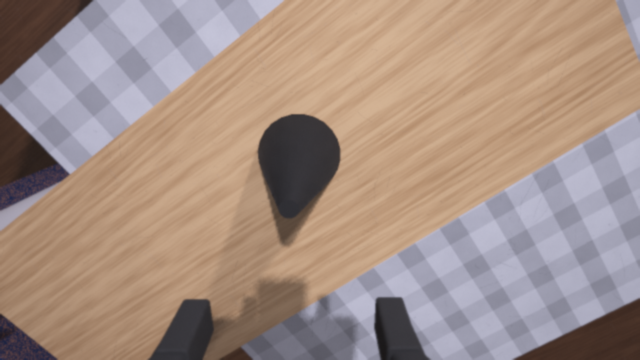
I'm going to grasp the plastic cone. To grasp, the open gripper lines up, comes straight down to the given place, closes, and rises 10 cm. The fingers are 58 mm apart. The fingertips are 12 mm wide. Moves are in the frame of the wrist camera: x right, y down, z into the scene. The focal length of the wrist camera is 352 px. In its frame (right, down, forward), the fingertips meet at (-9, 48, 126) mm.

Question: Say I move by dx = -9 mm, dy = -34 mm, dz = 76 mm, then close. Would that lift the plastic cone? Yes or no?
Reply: Yes

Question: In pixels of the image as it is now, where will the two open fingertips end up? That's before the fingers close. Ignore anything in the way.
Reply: (237, 205) and (338, 204)
